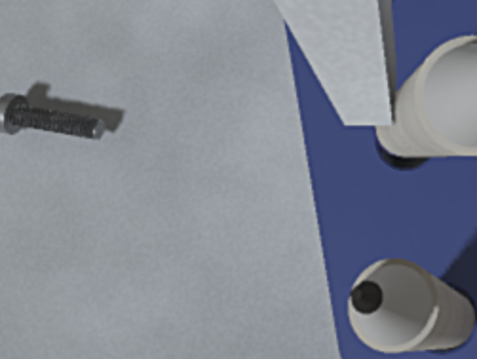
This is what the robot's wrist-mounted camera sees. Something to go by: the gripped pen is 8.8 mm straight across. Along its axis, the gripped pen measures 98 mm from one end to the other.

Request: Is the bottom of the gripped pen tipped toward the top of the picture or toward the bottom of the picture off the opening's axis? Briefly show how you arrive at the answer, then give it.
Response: Bottom at (401, 127)
50 mm back along its center line: (435, 112)
If it were straight, that would be at (339, 21)
The difference has a component of 86.4 px toward the bottom of the picture
At about 9.43 px/mm, that's 86.4 / 9.43 = 9.2 mm
Its back end leans asin(9.2 / 50) = 11° that way, so its bottom points toward the top of the picture
So: up
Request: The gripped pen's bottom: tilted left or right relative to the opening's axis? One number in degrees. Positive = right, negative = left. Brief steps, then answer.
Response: Bottom at (401, 127)
50 mm back along its center line: (435, 112)
If it were straight, that would be at (339, 21)
The difference has a component of 97.9 px right
At about 9.79 px/mm, that's 97.9 / 9.79 = 10.0 mm
Its back end leans asin(10.0 / 50) = 12° that way, so its bottom points left
So: -12
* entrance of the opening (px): (407, 139)
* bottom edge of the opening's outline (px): (406, 167)
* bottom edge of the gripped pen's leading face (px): (400, 149)
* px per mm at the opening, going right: 6.0
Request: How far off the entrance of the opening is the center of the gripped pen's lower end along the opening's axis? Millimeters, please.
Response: Hard to tell when looking along the axis: probably 3 to 19 mm. A look from the side would settle it.
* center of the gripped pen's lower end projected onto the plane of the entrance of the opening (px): (410, 142)
